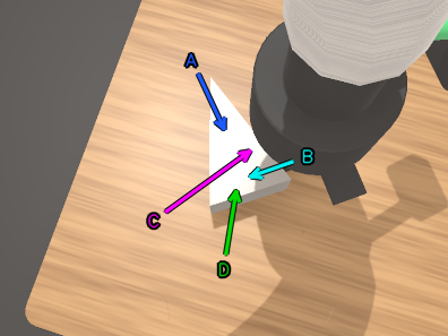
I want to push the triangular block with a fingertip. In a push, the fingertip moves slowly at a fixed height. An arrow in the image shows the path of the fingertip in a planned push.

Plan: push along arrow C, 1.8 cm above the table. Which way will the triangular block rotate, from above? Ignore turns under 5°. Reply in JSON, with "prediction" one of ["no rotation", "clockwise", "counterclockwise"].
{"prediction": "counterclockwise"}
